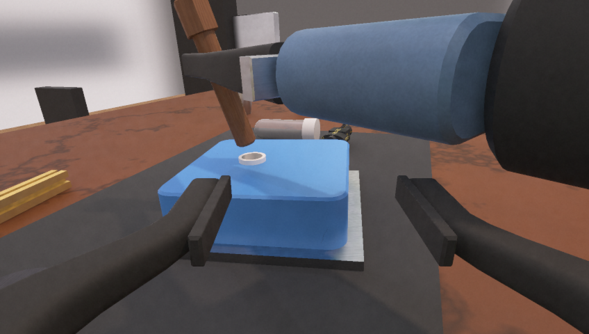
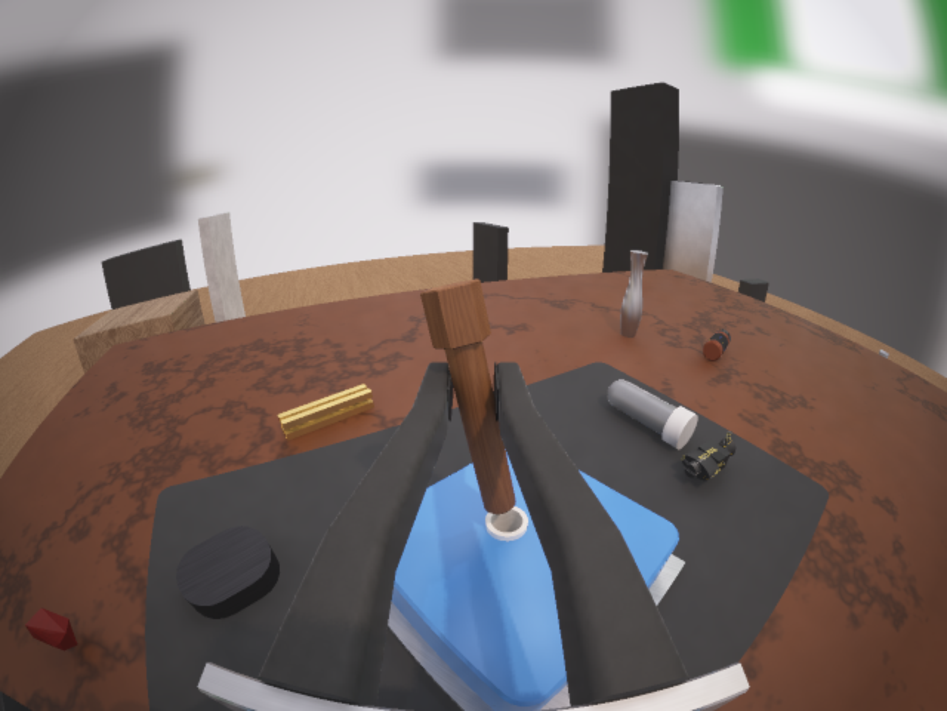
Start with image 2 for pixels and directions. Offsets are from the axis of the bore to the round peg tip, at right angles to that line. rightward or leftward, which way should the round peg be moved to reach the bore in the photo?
rightward
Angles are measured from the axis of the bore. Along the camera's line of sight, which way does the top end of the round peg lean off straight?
Away from the camera
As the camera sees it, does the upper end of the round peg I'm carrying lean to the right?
No
